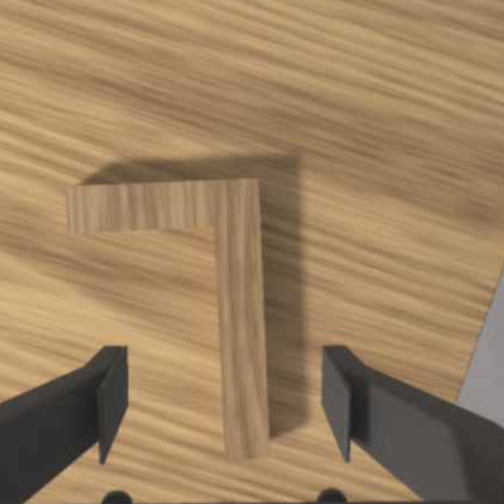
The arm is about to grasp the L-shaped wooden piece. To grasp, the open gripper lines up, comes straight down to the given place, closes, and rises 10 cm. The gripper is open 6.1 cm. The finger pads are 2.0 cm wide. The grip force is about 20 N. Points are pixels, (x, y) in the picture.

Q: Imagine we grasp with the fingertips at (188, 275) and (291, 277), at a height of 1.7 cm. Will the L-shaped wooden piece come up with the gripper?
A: Yes
